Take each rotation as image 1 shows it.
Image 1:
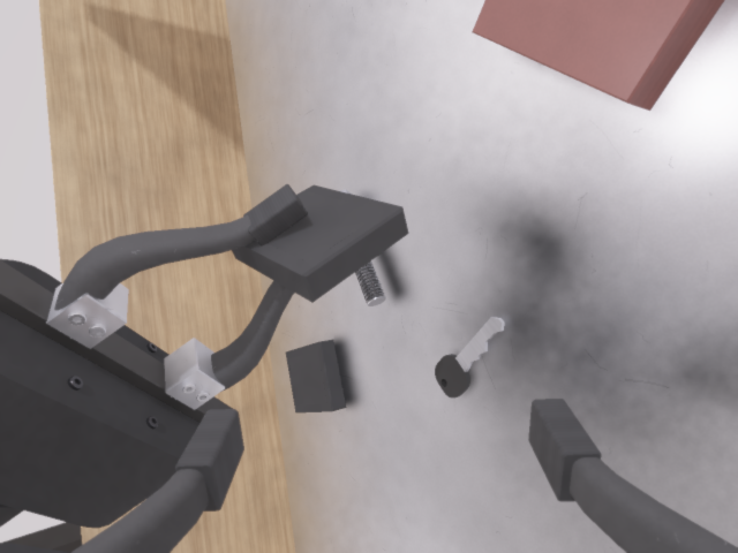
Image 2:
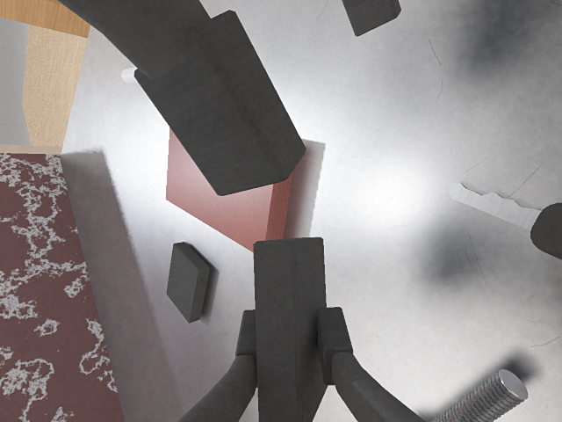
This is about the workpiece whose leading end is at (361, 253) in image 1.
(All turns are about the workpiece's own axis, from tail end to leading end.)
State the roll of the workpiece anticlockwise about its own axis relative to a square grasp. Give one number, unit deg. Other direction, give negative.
-17
